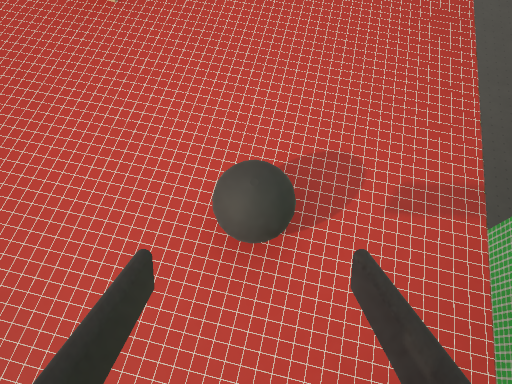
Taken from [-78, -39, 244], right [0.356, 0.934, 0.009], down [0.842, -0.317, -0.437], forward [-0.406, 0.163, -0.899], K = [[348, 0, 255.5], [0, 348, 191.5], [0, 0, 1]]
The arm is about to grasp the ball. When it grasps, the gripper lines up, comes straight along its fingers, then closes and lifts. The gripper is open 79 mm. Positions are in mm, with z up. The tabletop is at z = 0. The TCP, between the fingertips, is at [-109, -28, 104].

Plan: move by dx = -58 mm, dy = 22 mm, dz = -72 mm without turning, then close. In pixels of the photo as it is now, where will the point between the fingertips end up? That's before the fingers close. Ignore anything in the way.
[252, 202]

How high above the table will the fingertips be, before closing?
32 mm

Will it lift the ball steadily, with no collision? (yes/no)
yes

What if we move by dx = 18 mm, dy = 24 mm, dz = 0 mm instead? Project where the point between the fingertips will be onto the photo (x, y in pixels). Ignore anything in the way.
[326, 290]

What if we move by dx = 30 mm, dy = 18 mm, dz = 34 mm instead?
[346, 318]

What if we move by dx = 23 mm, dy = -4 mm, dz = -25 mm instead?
[261, 335]

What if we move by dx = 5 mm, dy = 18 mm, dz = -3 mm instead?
[298, 266]

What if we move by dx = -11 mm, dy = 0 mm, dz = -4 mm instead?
[243, 248]

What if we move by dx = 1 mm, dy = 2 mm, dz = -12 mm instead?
[257, 277]

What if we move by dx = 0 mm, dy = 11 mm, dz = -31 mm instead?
[274, 276]
